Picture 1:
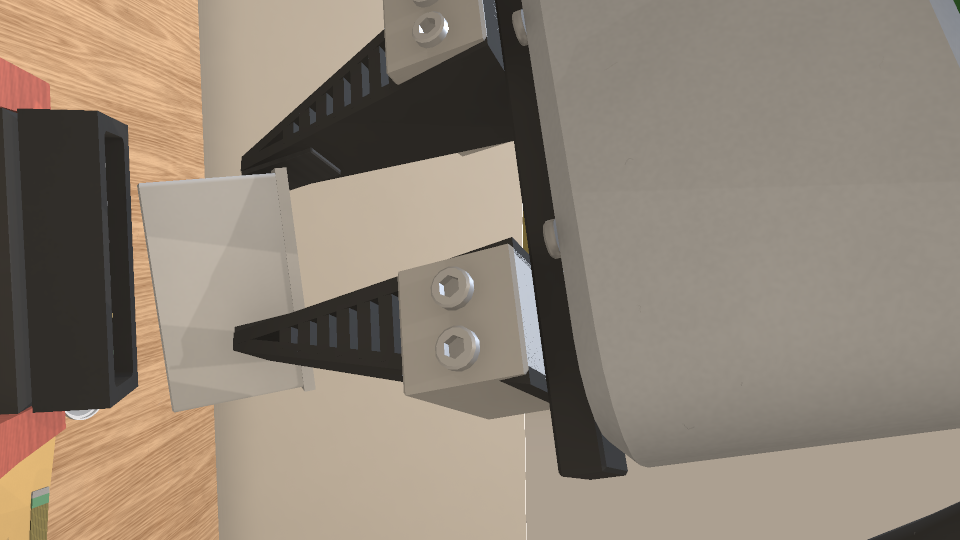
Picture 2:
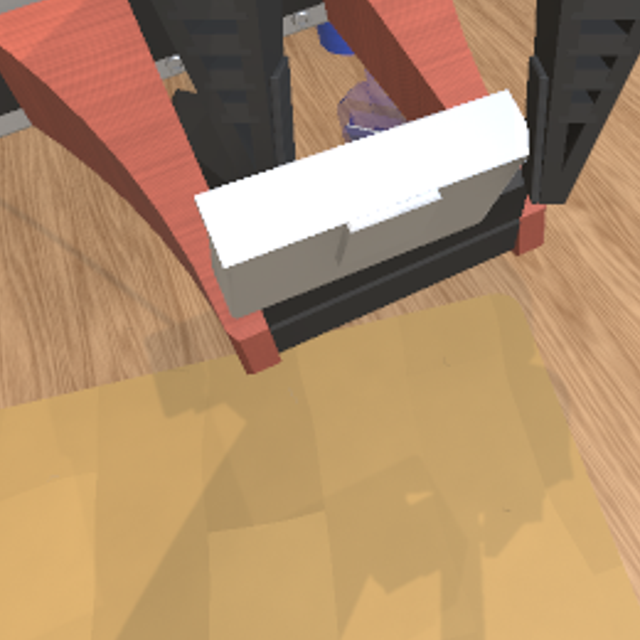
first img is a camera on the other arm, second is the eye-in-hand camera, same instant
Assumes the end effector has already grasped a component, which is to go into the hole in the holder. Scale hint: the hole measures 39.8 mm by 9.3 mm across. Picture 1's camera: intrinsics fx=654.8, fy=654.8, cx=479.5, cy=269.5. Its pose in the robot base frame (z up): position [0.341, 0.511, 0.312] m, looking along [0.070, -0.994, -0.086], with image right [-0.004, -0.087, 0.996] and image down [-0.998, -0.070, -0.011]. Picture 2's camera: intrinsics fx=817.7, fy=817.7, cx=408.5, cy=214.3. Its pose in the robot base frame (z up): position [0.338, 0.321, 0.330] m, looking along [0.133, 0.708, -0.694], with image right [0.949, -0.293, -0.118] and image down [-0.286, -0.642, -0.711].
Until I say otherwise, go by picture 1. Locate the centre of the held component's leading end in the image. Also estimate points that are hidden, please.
(156, 298)
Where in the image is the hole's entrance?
(119, 259)
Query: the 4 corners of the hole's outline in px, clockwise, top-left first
(104, 130), (123, 138), (133, 375), (115, 388)
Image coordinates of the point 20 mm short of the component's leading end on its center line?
(276, 281)
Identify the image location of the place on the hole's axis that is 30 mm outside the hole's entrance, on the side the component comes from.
(312, 256)
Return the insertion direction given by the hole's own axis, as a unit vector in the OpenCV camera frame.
[-0.98, 0.02, -0.21]
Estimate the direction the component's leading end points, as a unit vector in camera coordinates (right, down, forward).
[-0.91, 0.14, -0.39]
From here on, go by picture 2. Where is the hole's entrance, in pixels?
(379, 201)
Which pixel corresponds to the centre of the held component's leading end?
(352, 242)
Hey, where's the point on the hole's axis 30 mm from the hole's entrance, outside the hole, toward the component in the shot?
(371, 72)
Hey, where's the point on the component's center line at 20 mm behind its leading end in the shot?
(372, 185)
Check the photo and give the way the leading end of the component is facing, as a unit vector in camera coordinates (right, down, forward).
[-0.18, 0.37, 0.91]
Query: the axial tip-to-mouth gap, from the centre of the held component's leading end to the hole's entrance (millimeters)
3.5 mm
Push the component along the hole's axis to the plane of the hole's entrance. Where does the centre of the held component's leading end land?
(354, 253)
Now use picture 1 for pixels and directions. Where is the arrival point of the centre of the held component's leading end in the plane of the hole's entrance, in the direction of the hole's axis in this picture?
(133, 298)
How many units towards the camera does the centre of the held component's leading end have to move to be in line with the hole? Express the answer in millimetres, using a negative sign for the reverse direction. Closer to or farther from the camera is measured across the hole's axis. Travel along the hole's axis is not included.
7.1
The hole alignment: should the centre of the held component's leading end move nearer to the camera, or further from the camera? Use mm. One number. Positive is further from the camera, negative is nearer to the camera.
-7.1
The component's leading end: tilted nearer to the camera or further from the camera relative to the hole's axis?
Nearer
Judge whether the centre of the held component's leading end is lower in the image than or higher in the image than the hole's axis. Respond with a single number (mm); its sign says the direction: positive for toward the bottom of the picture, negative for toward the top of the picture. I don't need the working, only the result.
6.6
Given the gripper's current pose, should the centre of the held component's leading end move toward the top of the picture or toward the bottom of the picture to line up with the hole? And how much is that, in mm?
Up, 6.6 mm
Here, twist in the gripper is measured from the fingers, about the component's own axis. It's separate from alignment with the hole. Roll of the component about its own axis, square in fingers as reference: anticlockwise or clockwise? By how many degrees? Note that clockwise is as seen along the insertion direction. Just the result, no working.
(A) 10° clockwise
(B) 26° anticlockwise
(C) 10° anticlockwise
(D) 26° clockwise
B
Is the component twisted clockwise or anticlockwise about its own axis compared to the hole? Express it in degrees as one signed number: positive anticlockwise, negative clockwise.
0
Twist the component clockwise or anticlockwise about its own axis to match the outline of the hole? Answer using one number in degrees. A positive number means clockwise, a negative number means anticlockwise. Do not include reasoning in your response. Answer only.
0
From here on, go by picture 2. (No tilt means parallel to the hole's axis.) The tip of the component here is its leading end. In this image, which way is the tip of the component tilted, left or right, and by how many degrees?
Left, 10 degrees
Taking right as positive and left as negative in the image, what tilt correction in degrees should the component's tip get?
10°
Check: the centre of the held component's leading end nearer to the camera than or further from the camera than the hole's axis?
Nearer
